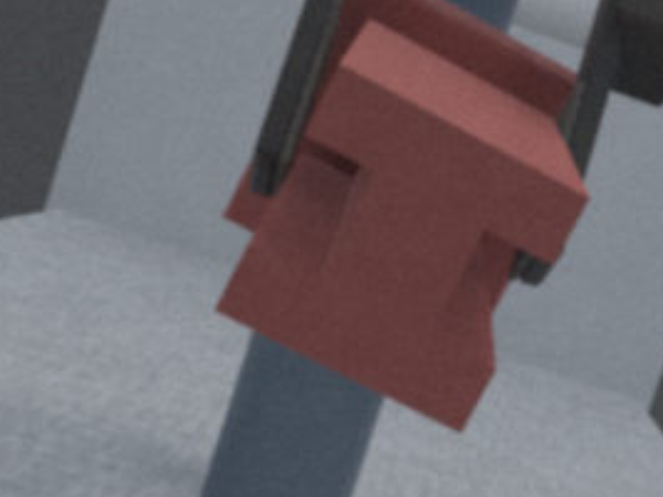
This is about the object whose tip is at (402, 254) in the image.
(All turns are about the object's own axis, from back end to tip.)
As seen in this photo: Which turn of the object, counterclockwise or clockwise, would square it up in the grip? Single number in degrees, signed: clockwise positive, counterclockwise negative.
-9
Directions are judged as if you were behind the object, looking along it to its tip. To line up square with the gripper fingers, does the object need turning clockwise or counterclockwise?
clockwise
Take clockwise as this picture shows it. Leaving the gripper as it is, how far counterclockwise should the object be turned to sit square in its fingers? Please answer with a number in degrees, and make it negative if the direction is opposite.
9
